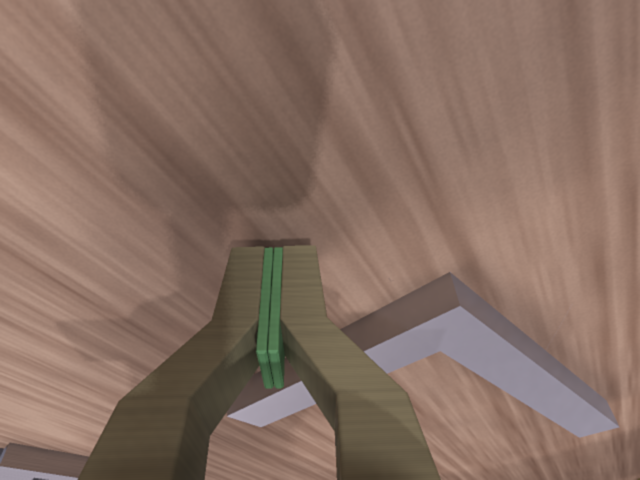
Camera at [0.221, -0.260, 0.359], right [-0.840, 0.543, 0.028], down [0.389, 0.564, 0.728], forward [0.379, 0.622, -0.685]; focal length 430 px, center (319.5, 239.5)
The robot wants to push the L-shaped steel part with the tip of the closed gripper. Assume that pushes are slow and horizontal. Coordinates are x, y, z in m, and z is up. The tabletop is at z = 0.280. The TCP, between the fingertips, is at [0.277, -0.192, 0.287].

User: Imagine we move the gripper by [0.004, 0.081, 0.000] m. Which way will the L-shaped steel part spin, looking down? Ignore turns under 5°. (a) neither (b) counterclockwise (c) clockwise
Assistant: b
